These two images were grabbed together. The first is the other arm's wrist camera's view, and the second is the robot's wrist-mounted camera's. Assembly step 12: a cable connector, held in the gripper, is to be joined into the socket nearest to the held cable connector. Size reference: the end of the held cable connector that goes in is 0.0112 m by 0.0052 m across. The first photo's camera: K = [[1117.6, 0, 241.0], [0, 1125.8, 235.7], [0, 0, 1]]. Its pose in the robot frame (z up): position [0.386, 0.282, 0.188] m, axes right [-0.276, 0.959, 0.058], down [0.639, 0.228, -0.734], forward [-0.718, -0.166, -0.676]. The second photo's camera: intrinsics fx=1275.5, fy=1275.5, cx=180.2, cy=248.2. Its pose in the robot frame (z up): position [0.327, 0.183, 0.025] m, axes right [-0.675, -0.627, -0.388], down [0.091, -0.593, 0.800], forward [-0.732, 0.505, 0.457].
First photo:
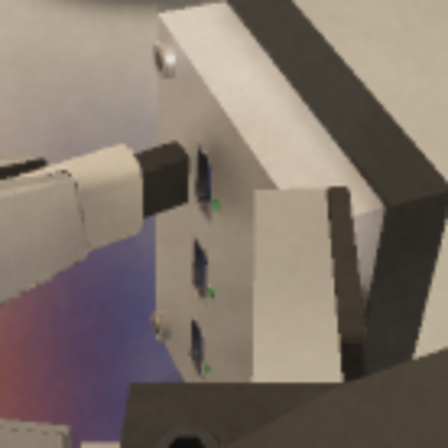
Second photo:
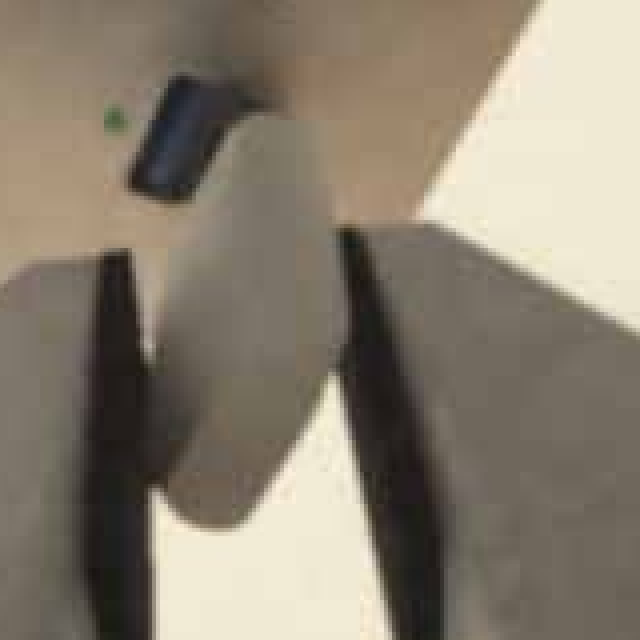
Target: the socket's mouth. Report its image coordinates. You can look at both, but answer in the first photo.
x=204, y=184
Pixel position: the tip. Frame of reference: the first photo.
x=182, y=172
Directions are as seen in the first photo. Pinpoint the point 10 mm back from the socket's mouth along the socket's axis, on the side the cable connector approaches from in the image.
x=148, y=197
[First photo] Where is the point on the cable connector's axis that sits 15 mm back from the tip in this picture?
x=102, y=198
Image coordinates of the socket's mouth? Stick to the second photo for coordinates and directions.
x=178, y=142
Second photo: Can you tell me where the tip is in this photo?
x=240, y=162
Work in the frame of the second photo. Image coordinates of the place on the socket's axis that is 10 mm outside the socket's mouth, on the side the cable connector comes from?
x=184, y=199
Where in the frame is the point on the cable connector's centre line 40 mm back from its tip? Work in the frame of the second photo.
x=240, y=450
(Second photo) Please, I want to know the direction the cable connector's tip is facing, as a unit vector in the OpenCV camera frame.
[0.04, -0.46, 0.89]
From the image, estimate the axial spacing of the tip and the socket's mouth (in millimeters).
1.9 mm
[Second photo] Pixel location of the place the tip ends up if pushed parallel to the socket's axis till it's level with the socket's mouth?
x=238, y=152
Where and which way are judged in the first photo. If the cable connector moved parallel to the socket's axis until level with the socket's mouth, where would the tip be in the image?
x=192, y=169
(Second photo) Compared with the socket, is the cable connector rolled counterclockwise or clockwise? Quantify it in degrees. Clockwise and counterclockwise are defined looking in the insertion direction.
Clockwise, 3°
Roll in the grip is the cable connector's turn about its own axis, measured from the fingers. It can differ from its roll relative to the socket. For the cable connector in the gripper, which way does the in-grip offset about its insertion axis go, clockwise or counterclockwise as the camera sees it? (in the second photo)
clockwise
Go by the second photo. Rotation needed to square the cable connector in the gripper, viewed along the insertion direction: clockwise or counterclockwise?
Counterclockwise
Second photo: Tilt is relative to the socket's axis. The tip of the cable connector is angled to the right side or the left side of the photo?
It is angled to the right side.
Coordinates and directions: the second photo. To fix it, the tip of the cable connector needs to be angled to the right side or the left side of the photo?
It needs to be angled to the left side.
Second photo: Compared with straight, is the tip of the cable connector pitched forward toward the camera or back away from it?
The tip is pitched back away from the camera.
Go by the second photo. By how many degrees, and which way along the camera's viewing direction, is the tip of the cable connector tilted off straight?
4° away from the camera
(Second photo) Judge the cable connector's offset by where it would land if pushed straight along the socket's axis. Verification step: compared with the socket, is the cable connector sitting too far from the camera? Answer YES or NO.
YES
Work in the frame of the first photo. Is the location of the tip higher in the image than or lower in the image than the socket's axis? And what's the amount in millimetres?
Higher, 2.8 mm
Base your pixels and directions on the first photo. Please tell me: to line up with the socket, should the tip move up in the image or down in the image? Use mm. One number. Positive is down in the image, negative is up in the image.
2.8
